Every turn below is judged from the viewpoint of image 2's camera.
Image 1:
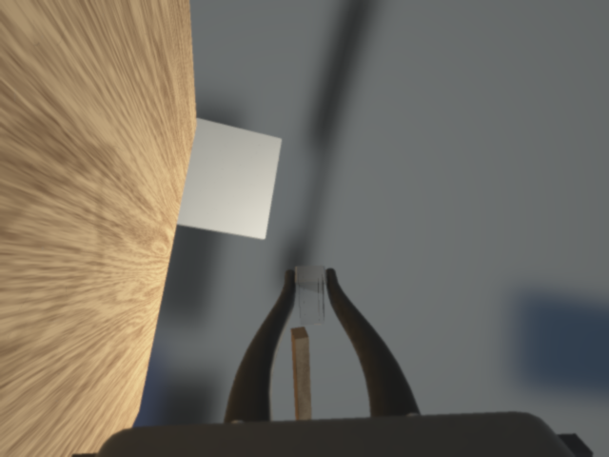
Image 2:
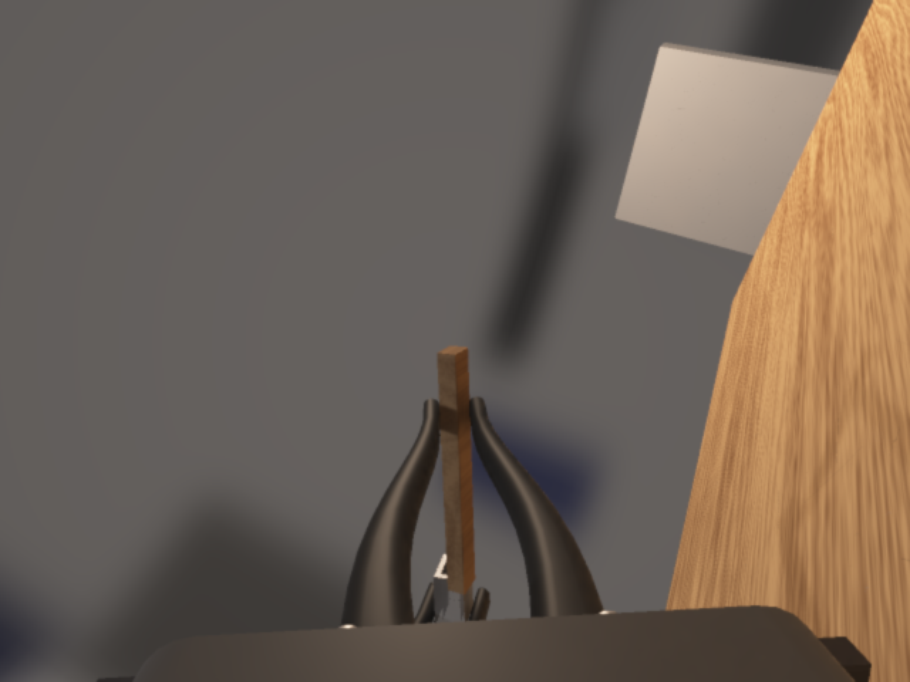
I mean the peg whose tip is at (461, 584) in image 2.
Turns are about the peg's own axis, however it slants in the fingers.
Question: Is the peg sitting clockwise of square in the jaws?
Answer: Yes
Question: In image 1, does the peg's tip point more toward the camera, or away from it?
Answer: Toward
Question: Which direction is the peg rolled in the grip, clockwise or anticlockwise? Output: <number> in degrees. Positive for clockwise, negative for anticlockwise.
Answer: 28
